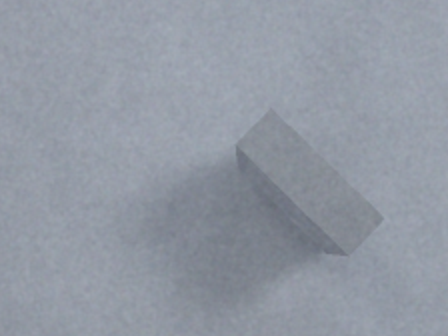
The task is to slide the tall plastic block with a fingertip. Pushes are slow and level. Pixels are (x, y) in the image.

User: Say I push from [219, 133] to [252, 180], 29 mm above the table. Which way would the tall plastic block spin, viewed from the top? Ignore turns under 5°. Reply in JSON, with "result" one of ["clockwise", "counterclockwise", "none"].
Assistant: {"result": "counterclockwise"}
